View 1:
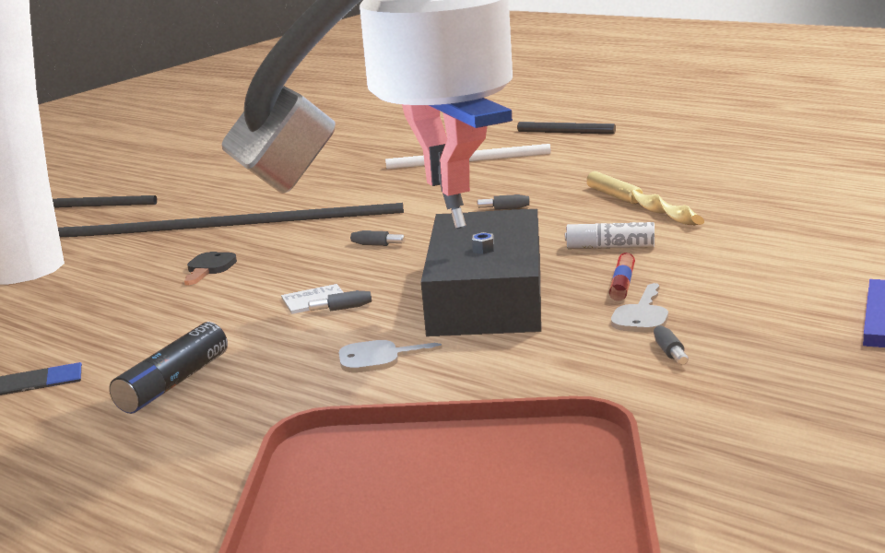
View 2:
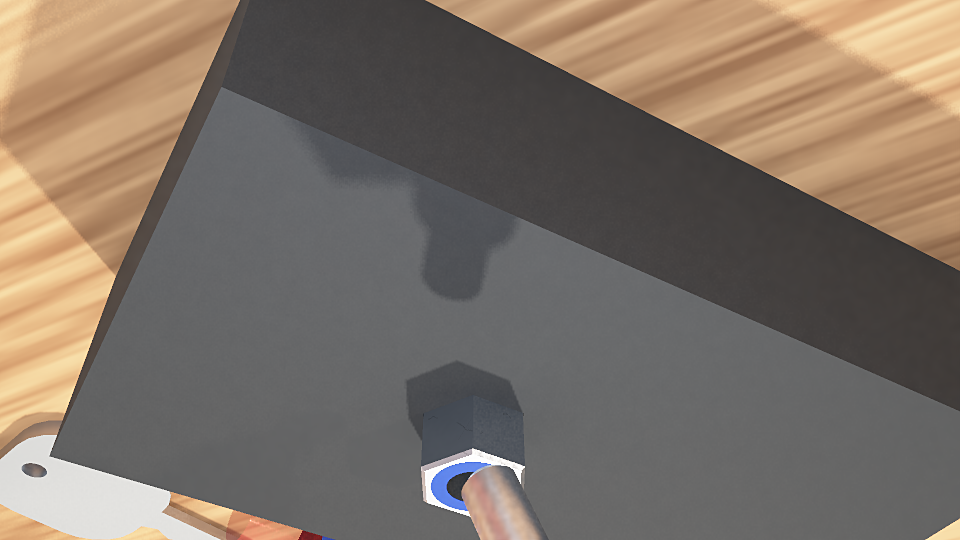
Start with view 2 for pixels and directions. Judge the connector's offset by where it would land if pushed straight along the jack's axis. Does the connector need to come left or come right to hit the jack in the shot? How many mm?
Left, 1 mm
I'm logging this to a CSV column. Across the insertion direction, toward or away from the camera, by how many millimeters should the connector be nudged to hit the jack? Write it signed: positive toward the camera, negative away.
-11
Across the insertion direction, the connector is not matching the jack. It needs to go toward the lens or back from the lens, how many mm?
Back from the lens, 11 mm.
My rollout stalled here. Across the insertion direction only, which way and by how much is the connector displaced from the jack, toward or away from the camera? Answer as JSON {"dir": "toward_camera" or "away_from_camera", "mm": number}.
{"dir": "toward_camera", "mm": 11}
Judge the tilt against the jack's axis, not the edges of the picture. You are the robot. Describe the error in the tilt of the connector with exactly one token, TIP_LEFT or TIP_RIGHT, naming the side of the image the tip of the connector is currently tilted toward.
TIP_LEFT
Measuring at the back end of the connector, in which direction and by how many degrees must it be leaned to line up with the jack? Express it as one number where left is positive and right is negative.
+21°
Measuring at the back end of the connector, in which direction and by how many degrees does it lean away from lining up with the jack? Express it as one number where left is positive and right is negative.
-21°
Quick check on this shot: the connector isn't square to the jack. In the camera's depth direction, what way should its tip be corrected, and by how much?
Toward the camera, 3°
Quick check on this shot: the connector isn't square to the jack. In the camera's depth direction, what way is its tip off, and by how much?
Away from the camera, 3°
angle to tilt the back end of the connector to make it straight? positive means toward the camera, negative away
-3°
